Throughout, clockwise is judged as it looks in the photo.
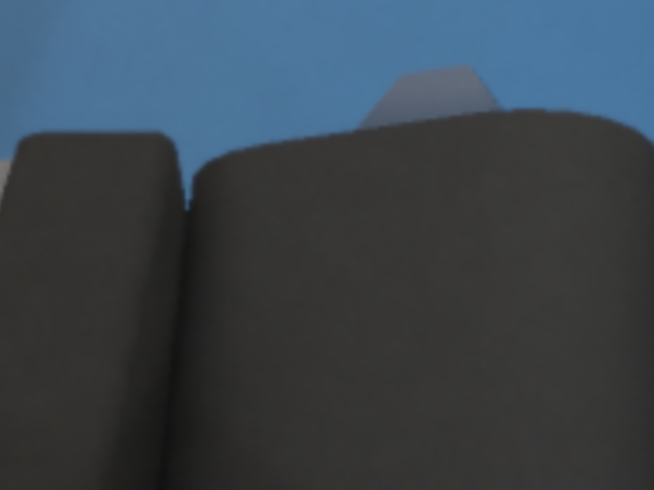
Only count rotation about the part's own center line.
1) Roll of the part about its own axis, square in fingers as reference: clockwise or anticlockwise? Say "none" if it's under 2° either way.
Anticlockwise

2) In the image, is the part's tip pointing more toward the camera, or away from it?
Away
